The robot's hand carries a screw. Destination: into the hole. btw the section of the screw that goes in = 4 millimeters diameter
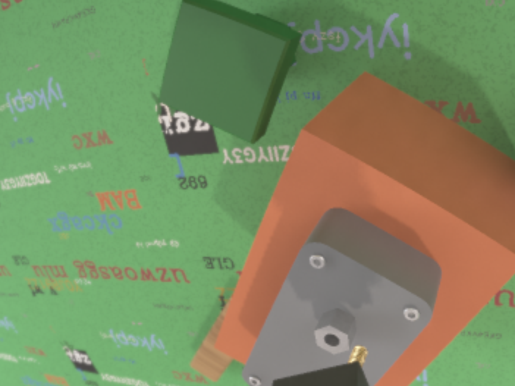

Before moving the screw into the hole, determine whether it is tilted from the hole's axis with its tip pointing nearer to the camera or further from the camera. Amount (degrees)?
Can't tell exactly from this view: somewhere between 15° nearer and 17° further. A closer look or another angle would help.
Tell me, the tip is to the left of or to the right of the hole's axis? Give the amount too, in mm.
right, 8.2 mm
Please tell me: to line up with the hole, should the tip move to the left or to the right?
left
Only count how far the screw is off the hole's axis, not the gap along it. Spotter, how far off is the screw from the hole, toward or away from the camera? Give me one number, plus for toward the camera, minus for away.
+5.0 mm
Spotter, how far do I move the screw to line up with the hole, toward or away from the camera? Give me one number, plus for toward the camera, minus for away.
-5.0 mm
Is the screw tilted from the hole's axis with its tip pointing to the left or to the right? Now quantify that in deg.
Can't tell exactly from this view: somewhere between 19° left and 10° right. A closer look or another angle would help.
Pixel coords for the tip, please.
x=360, y=350
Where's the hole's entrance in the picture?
x=331, y=340
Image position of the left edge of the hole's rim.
x=324, y=337
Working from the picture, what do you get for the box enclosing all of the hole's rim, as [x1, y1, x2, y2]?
[323, 333, 340, 346]
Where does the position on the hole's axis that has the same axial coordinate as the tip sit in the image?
x=327, y=350
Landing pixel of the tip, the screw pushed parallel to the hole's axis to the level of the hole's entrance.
x=364, y=340
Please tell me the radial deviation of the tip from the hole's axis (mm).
9.6 mm
